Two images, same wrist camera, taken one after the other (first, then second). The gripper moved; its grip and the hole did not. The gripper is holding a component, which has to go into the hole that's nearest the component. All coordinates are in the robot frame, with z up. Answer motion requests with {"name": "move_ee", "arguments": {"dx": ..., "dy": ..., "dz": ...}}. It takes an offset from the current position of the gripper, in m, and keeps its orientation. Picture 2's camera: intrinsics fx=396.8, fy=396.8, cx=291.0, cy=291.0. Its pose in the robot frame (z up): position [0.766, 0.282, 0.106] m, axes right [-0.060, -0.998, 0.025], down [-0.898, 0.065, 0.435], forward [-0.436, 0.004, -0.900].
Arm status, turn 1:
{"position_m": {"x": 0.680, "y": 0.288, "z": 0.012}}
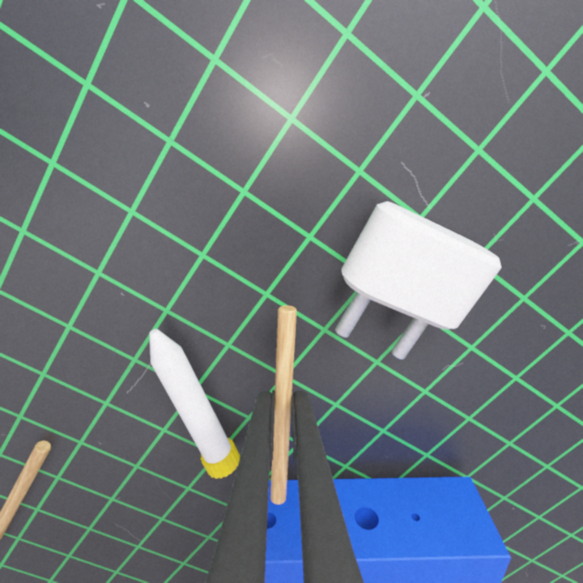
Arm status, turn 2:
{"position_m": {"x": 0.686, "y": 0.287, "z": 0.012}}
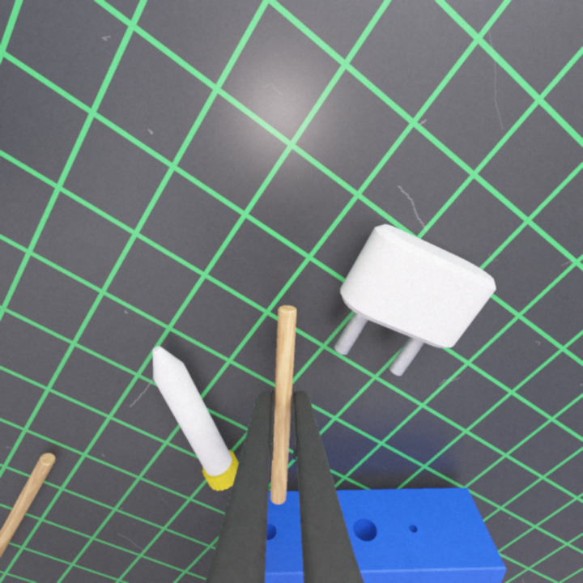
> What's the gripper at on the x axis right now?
0.686
